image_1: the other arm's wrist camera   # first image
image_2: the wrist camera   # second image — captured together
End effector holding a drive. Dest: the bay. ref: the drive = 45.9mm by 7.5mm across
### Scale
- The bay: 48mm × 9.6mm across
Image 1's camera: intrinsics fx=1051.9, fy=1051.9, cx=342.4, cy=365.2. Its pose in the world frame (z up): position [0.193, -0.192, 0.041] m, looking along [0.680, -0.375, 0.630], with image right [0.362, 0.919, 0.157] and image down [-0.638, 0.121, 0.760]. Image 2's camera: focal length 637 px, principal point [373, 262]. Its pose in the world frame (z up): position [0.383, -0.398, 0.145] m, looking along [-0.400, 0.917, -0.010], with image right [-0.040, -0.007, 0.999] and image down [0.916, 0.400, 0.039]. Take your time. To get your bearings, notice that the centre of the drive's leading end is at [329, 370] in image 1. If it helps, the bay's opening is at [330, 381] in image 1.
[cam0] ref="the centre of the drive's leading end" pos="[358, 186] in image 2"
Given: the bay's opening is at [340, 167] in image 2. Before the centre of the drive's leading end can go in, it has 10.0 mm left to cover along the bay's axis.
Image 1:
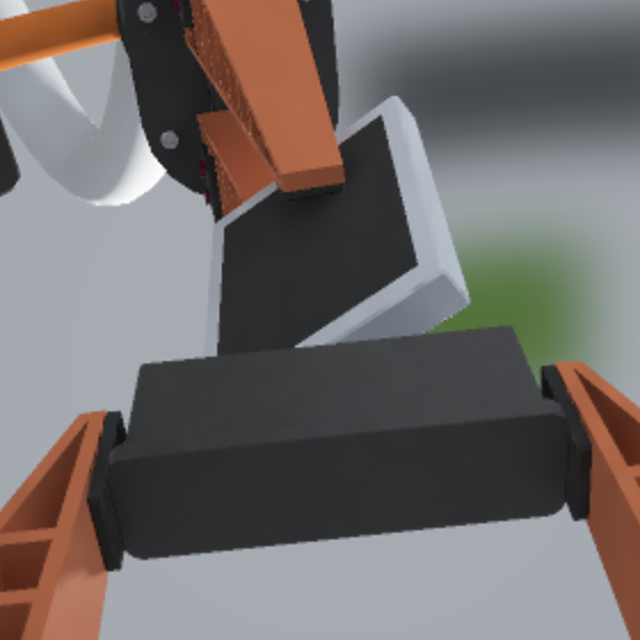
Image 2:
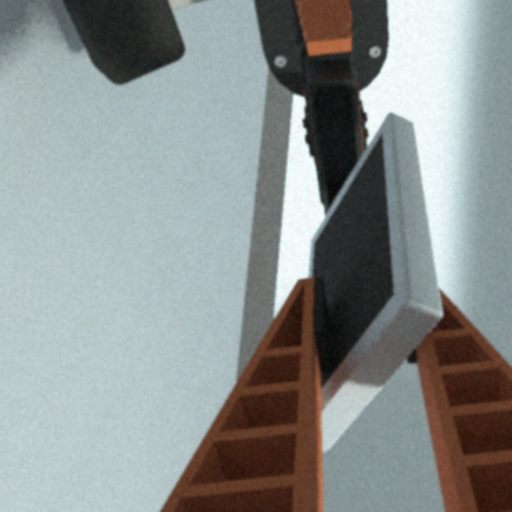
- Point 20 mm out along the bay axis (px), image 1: [323, 313]
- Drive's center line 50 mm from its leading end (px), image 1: [315, 212]
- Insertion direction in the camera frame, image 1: [0.07, 0.51, -0.86]
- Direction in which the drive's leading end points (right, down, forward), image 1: [0.06, 0.58, -0.81]
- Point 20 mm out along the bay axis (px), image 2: [345, 209]
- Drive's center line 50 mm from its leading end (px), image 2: [360, 323]
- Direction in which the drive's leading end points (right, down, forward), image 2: [-0.03, -0.65, 0.76]
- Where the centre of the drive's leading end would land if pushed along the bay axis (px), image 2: [355, 166]
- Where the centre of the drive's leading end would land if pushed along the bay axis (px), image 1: [333, 407]
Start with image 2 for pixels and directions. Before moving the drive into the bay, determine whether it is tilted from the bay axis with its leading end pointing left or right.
Right
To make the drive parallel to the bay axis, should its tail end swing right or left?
Right
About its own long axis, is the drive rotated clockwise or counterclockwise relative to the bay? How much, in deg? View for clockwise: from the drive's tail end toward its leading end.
Clockwise, 32°
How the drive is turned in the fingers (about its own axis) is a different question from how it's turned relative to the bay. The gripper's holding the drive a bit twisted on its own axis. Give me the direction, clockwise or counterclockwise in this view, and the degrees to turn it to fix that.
Counterclockwise, 32°
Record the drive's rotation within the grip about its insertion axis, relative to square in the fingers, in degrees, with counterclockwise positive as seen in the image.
-32°
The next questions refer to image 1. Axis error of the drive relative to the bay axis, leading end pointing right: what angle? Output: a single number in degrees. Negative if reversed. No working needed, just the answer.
0
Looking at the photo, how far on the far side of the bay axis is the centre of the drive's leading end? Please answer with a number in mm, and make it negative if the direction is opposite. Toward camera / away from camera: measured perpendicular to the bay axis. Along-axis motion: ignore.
4.2
